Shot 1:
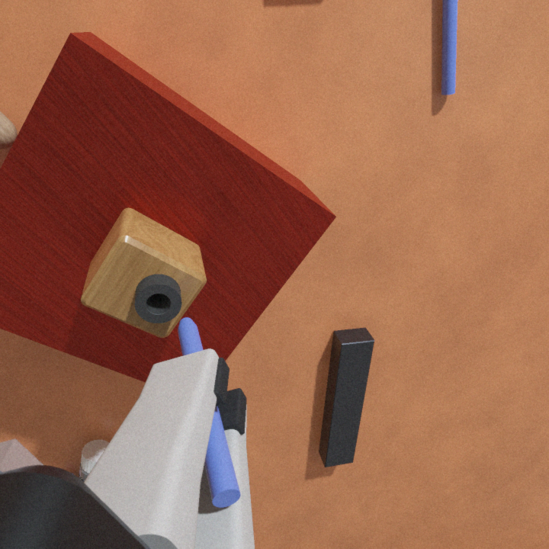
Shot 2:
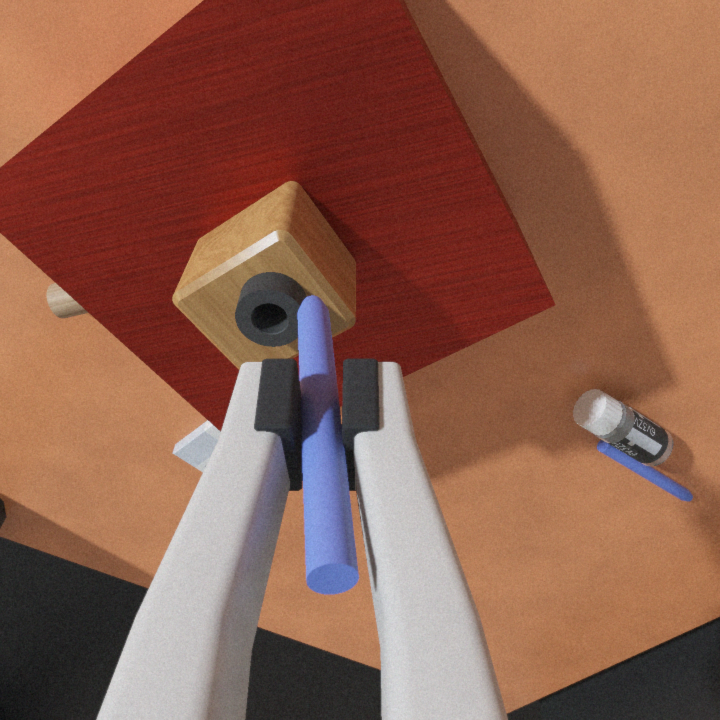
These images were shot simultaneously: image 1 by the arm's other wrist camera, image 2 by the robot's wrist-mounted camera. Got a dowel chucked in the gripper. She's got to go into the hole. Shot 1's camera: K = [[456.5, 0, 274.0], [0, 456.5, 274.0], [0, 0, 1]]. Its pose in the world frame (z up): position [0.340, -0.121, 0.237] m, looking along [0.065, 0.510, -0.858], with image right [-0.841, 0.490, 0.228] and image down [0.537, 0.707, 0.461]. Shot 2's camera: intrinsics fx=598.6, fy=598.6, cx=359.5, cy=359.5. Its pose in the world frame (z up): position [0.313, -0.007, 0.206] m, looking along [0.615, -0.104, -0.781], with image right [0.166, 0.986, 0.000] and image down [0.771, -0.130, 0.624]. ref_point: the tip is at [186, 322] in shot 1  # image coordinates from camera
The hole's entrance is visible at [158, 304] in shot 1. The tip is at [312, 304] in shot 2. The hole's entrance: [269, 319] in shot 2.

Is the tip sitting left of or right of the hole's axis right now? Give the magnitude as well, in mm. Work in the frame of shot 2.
right, 10.0 mm

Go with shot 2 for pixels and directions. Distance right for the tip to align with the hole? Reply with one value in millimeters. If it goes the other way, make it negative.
-10.0

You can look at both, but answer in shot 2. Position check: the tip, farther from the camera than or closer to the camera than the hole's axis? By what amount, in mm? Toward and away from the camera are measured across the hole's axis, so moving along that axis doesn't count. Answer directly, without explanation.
closer, 8.3 mm

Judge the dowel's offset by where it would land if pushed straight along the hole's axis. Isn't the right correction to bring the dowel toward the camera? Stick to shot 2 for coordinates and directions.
No

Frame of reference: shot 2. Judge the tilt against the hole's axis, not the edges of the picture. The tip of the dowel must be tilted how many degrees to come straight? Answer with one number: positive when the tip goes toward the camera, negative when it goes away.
+3°
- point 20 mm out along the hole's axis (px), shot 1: [159, 333]
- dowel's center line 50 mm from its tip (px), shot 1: [208, 419]
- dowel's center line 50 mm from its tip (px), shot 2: [323, 447]
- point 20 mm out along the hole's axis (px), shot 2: [259, 368]
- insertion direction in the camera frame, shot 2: [0.00, -0.62, 0.78]
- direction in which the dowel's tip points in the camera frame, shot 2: [-0.10, -0.59, 0.80]
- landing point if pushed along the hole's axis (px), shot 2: [313, 299]
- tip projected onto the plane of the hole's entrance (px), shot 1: [185, 319]

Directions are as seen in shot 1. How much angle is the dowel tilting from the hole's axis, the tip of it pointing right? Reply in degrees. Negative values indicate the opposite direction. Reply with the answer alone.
-4

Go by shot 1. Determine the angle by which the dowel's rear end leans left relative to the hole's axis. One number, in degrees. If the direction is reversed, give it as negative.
-4

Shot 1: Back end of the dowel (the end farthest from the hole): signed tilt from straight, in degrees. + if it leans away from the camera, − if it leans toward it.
4°

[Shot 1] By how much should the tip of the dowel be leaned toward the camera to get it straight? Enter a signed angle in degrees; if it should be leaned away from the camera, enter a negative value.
-4°
